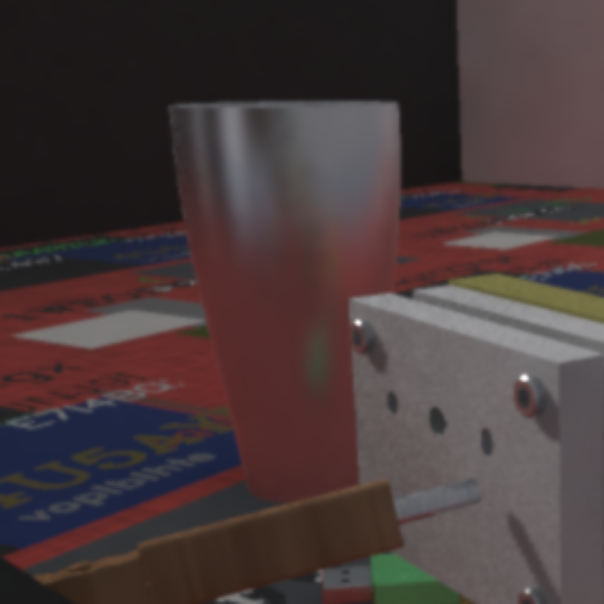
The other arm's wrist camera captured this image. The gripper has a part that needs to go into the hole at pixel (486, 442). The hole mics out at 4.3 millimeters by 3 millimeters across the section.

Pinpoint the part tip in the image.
(477, 490)
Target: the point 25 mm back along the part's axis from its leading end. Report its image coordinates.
(304, 537)
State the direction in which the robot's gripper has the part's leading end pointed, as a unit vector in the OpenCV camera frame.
[0.93, -0.24, 0.26]
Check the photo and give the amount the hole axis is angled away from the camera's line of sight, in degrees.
58 deg
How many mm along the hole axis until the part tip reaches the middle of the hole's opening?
2.4 mm
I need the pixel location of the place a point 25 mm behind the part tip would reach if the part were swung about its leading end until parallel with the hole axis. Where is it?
(317, 530)
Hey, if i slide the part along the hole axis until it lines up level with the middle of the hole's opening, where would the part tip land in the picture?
(491, 486)
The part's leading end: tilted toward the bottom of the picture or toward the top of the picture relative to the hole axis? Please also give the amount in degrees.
up, 1 deg
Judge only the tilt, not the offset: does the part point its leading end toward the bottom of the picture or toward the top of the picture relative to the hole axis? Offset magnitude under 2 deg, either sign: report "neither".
neither
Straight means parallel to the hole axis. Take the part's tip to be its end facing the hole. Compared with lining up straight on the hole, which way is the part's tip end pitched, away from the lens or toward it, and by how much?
Toward the lens, 21°
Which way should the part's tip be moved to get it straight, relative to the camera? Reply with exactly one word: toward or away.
away
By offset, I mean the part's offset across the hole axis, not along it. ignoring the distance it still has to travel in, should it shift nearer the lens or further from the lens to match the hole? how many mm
nearer the lens, 1.5 mm
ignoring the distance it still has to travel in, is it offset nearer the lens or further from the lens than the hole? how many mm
further from the lens, 1.5 mm
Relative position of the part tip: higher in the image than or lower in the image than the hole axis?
lower
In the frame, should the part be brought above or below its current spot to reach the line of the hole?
Above
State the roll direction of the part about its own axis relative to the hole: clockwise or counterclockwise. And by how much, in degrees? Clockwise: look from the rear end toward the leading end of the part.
Can't tell exactly from this view: probably between 19 deg clockwise and 18 deg counterclockwise. I'd look again from closer, or from another side.
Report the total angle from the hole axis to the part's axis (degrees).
21 deg
